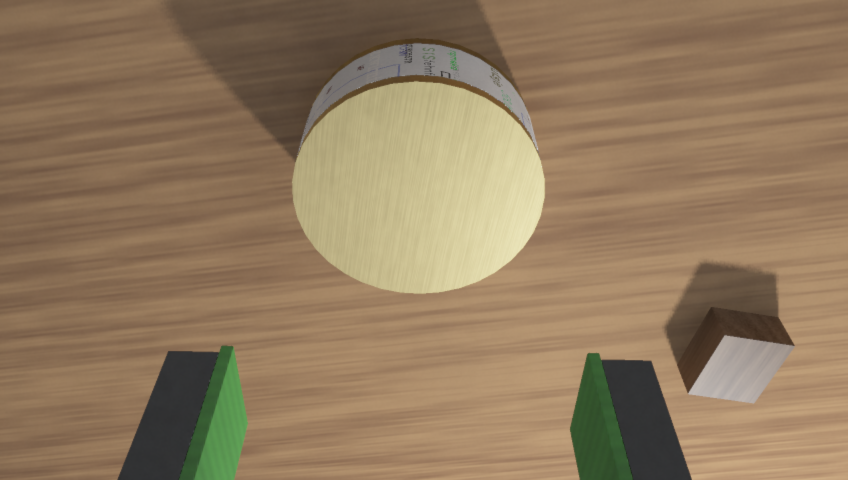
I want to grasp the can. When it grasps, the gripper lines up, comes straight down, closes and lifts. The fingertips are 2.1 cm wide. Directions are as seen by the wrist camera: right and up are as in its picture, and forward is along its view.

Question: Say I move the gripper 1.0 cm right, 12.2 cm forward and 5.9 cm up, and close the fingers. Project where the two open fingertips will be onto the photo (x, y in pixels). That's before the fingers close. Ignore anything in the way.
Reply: (357, 145) and (531, 149)

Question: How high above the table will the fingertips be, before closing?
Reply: 1.6 cm

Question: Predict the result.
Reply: A finger hits the can on the way in.

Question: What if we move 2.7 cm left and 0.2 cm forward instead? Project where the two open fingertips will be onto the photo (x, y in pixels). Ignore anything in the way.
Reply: (96, 383) and (428, 389)

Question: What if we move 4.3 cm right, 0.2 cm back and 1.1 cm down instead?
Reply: (481, 449) and (821, 455)
